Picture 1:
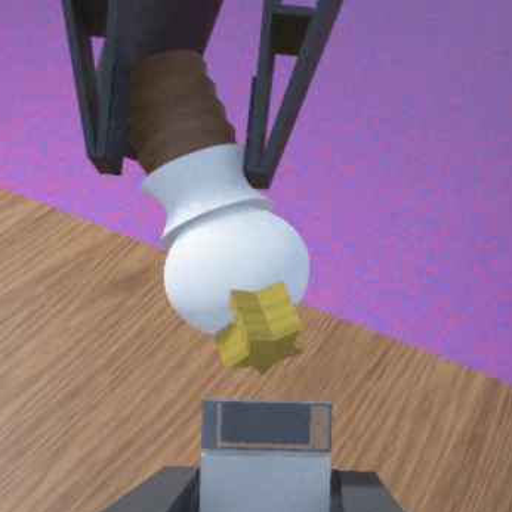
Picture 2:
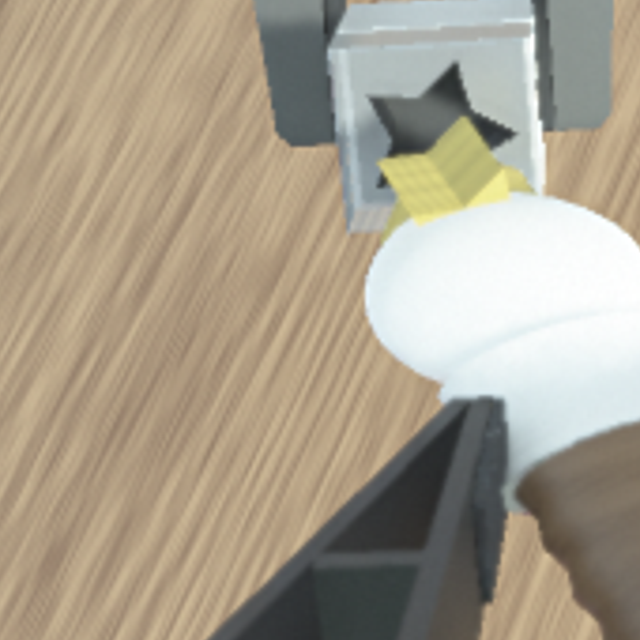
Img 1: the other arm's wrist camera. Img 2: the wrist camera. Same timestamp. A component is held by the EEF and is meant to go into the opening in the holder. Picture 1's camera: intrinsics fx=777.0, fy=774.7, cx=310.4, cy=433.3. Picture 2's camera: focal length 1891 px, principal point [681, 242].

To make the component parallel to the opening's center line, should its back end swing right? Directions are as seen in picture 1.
yes

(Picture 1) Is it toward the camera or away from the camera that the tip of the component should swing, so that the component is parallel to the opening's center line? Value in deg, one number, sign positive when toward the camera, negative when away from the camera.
-22

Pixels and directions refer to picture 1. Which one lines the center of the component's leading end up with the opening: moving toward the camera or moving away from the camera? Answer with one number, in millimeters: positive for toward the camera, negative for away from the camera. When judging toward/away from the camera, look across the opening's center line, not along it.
2.3

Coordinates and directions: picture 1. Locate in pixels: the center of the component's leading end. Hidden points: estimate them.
[269, 353]

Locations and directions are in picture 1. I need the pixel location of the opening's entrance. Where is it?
[270, 402]

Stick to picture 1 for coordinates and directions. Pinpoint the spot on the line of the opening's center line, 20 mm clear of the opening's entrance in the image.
[274, 283]

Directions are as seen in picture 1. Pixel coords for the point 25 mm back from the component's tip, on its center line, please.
[223, 238]

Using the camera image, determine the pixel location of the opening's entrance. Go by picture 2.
[437, 138]

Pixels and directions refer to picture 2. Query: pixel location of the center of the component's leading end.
[440, 184]

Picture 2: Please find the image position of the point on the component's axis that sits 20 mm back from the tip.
[520, 305]

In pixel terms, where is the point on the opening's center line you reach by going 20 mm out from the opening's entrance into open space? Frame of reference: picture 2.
[425, 196]

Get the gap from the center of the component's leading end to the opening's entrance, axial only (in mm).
8.4

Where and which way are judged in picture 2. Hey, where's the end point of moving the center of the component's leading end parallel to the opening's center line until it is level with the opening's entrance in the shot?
[444, 160]

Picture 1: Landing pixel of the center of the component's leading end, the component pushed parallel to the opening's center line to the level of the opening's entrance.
[268, 402]

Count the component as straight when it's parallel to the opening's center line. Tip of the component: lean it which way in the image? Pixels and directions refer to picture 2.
Right

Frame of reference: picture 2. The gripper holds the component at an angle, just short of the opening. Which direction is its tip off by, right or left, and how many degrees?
Left, 27 degrees
